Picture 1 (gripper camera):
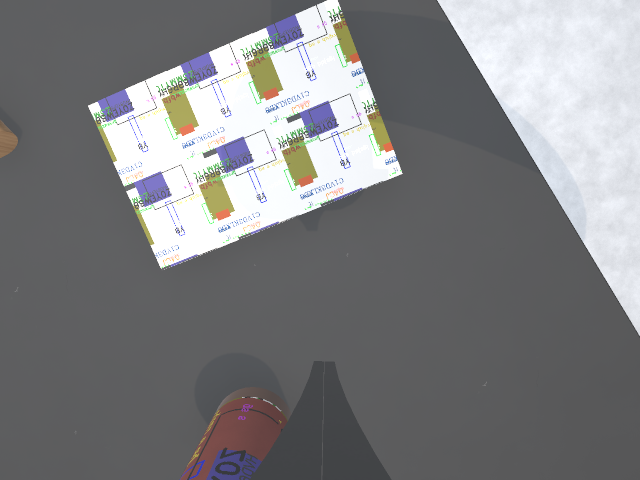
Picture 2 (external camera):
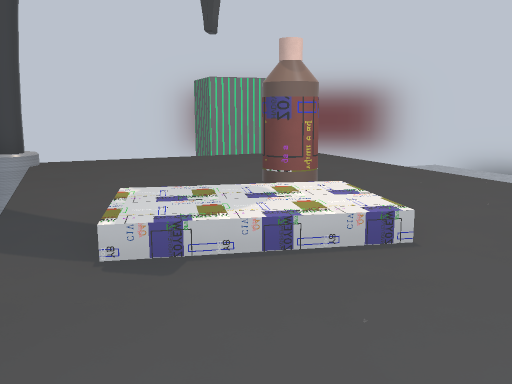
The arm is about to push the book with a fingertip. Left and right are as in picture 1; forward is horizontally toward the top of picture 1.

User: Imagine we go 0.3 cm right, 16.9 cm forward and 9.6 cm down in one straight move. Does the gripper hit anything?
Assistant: No.
